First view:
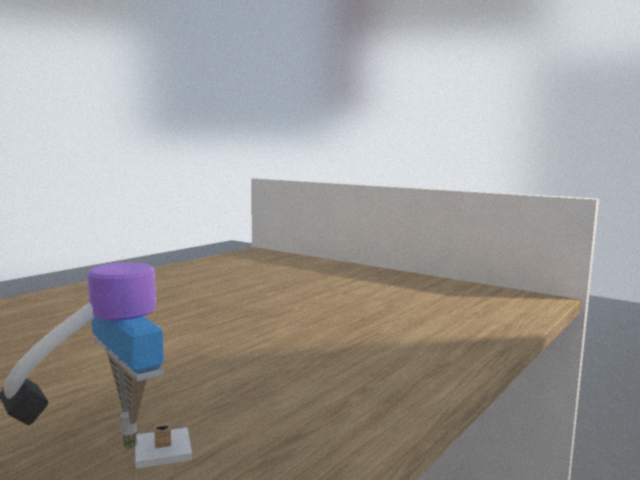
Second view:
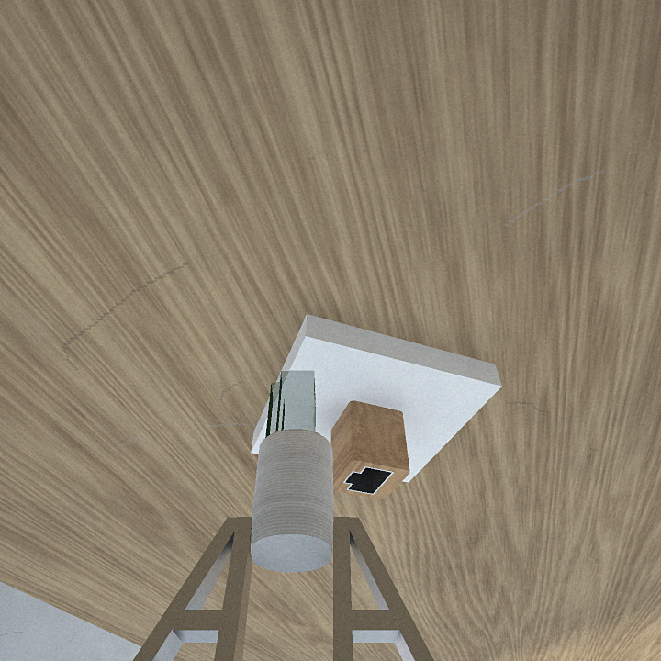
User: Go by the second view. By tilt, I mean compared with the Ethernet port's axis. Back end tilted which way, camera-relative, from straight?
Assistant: Toward the camera.
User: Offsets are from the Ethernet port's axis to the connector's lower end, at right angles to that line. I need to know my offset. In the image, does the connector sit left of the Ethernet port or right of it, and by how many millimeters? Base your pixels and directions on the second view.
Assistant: Left of it, 16.1 mm
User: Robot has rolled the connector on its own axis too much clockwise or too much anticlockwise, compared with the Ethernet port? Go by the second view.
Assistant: anticlockwise
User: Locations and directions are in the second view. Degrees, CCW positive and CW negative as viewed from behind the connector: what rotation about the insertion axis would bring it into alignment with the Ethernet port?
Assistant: -20.2°
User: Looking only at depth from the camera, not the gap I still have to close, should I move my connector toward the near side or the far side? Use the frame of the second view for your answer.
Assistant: Toward the far side.
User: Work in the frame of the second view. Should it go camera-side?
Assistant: No.
